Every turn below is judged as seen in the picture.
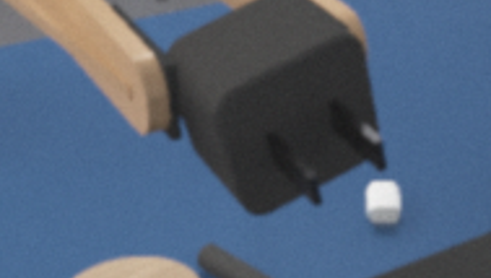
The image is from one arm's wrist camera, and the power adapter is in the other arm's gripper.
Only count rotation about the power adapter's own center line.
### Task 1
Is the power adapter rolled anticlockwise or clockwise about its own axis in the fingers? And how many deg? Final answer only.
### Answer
Anticlockwise, 15.0°

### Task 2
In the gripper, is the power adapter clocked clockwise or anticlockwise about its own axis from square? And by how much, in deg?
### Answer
Anticlockwise, 15.0°
